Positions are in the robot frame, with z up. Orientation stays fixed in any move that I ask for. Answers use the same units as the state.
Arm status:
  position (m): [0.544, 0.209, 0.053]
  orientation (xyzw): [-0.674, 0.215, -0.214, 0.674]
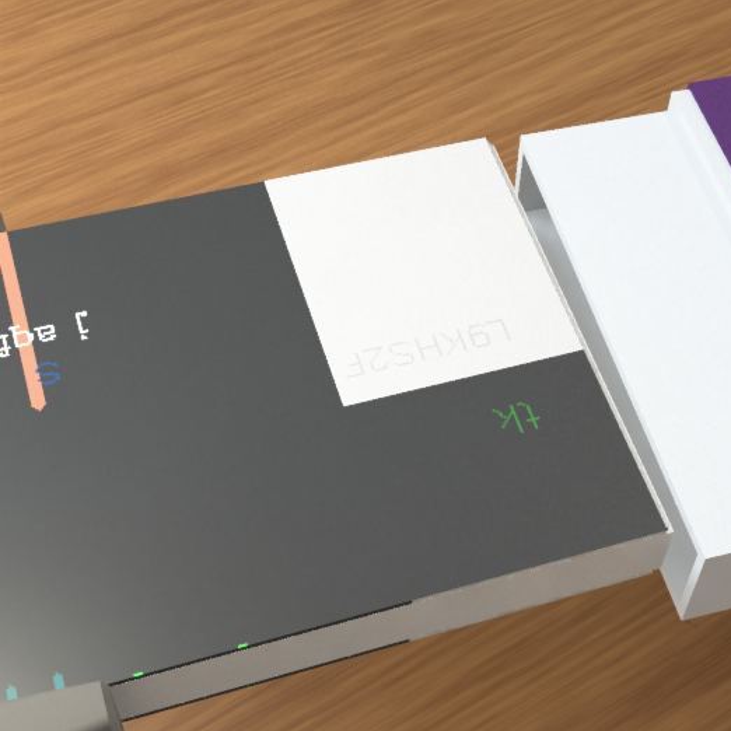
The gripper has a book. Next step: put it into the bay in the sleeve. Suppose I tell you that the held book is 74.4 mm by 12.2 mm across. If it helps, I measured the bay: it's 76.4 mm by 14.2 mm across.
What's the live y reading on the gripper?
0.209
